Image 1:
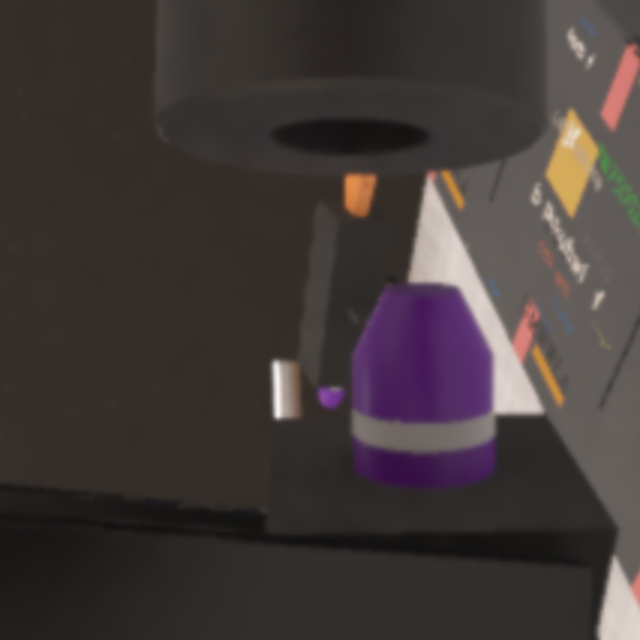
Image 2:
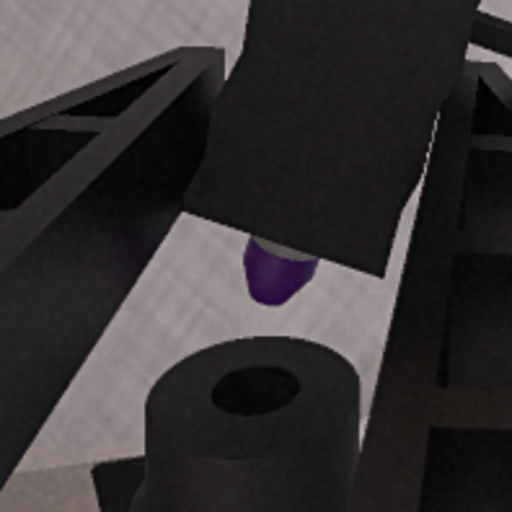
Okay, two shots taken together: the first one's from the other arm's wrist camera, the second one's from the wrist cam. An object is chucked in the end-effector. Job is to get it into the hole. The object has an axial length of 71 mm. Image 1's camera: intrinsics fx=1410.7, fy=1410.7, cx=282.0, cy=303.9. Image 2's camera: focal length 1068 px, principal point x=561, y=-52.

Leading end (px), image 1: x=422, y=288
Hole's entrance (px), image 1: x=350, y=138
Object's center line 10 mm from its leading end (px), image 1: x=423, y=485
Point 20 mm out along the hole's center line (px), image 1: x=345, y=550
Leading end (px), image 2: x=267, y=295
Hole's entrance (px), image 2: x=255, y=388
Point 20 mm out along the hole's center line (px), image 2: x=258, y=185
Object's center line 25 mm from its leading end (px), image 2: x=355, y=54
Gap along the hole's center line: 7.4 mm
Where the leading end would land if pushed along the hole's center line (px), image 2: x=266, y=366
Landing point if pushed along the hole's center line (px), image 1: x=423, y=139
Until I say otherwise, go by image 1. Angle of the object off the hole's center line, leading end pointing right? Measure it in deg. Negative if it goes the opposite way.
-1
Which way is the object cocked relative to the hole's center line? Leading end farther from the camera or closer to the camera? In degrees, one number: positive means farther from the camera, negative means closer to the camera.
-17
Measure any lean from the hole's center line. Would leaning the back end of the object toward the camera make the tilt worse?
No
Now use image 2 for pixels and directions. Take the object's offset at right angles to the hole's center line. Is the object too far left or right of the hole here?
right
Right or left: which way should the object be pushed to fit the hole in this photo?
It should be pushed to the left.
